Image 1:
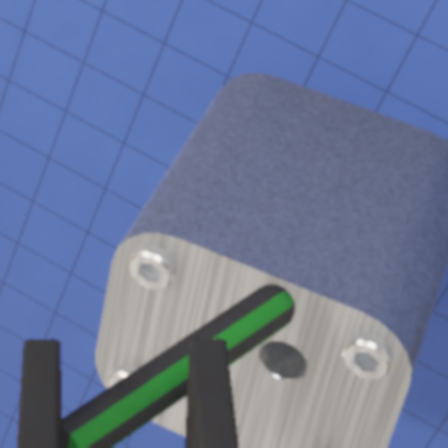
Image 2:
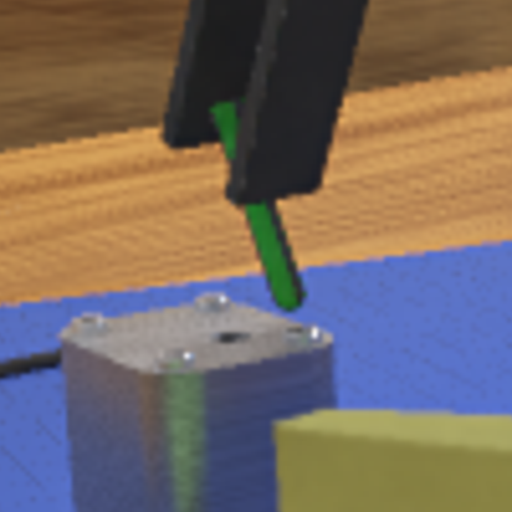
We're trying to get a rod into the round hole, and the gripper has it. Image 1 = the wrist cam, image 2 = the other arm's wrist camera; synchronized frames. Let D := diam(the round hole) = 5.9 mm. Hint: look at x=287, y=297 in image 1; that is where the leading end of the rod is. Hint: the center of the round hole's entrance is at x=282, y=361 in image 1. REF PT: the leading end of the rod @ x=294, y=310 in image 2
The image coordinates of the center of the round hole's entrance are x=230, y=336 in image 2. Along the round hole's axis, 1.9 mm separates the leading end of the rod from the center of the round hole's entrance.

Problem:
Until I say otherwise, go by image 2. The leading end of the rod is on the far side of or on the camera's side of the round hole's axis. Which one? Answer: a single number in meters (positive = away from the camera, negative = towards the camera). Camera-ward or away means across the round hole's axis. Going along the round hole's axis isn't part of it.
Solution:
0.0071
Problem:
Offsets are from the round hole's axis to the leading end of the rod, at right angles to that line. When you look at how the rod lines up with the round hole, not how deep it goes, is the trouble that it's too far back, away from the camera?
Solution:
Yes
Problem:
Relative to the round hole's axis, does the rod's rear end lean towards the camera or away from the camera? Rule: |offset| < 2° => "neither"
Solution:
away
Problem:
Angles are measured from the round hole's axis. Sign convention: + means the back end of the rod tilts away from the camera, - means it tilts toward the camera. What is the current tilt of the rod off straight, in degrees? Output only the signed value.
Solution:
+21
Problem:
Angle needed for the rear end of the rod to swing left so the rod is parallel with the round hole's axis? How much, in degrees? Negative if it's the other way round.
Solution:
-15
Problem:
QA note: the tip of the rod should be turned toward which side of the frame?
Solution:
Left
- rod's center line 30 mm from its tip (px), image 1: x=92, y=429
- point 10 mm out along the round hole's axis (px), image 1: x=257, y=419
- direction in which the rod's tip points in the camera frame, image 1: [0.75, -0.31, 0.58]
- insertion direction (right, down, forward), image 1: [0.40, -0.43, 0.81]
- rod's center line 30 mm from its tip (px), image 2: x=233, y=127
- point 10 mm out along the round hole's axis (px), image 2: x=226, y=271
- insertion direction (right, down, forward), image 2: [0.04, 0.99, 0.12]
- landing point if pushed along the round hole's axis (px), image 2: x=294, y=322
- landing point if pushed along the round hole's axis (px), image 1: x=292, y=287
